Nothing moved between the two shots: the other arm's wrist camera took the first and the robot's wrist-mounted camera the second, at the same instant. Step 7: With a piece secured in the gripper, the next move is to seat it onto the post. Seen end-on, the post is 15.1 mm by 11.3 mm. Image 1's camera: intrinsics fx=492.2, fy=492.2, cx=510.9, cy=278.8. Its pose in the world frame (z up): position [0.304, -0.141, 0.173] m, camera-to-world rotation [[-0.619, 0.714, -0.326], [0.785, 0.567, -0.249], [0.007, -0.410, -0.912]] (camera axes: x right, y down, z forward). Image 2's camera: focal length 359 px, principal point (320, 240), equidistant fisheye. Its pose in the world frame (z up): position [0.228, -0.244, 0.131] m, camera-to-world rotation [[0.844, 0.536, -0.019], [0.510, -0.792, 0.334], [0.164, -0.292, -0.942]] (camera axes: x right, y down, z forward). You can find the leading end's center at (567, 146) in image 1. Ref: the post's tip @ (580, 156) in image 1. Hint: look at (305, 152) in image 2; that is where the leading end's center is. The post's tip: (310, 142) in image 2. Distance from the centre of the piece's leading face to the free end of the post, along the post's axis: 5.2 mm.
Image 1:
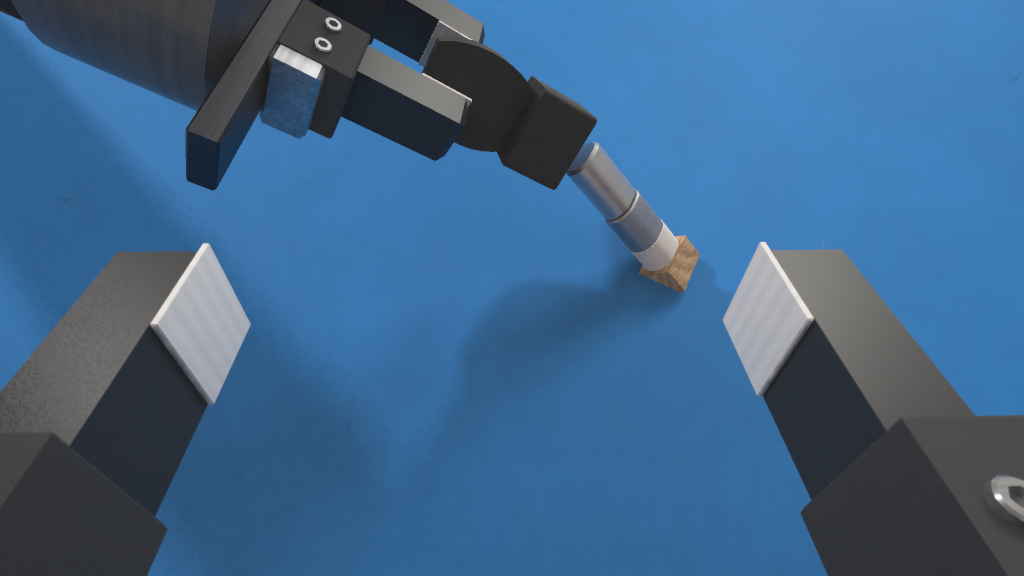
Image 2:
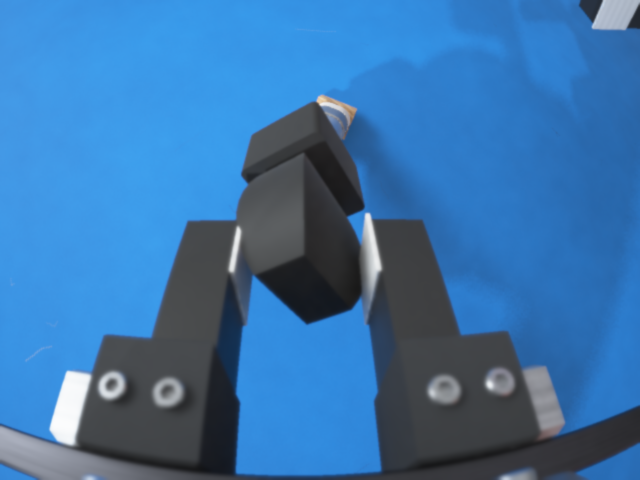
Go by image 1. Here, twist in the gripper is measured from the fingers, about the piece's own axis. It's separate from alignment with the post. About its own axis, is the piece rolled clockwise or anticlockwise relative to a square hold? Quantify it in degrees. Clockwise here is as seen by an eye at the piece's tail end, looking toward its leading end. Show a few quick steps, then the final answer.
Across its leading end, its midline runs from (547, 179) to (588, 111)
Square in the fingers, that would run from (545, 169) to (591, 121)
So it's rolled about 30° anticlockwise
So: Anticlockwise, 30 degrees
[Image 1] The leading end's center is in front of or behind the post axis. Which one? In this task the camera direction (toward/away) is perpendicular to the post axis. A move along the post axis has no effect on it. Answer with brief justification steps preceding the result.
Image 1: leading end at (567, 146), post at (580, 156)
Image 2: leading end at (305, 152), post at (310, 142)
Let g be the gap along the axis, d the offset away from image 1's camera, and s the offset to the right in image 1
s ≈ -1.3 mm
In image 1 it looks 5.4 mm out along the axis: 0.92 g + 0.4 d = 5.4
In image 2 it looks 3.3 mm out along the axis: 0.27 g + 0.89 d - 0.37 s = 3.3
Solving: g = 5.2 mm, d = 1.6 mm
So: Behind
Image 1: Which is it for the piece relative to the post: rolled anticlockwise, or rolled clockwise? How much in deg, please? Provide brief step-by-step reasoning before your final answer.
Across its leading end, its midline runs from (547, 179) to (588, 111)
Matched to the post, that would run from (557, 180) to (575, 113)
So it's rolled about 41° clockwise
So: Clockwise, 41 degrees
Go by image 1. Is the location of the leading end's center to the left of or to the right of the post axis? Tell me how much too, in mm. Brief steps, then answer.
Leading end at (567, 146), post at (580, 156)
Gap along the axis ≈ 5.2 mm
Pushed straight on, it lands at (576, 157)
Its miss has a component of 4.1 px to the left
Scale that way ≈ 3.1 px/mm
Offset = 4.1 / 3.1 = 1.3 mm
So: Left, 1.3 mm
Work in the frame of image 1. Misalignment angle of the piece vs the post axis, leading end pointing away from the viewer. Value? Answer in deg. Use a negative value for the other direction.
1
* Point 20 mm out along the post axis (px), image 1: (543, 111)
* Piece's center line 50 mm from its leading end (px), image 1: (427, 70)
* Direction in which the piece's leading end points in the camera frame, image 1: [0.86, 0.34, 0.38]
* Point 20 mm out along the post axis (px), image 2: (296, 158)
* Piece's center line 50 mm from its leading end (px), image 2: (305, 291)
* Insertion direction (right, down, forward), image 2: [0.15, -0.46, 0.88]
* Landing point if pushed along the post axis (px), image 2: (308, 148)
